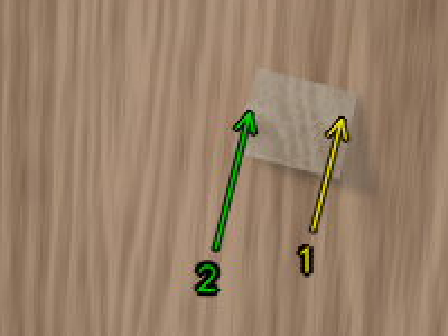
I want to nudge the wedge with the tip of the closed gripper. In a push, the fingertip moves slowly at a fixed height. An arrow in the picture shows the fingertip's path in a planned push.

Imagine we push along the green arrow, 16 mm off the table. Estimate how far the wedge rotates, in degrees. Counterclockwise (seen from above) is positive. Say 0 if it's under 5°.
-35
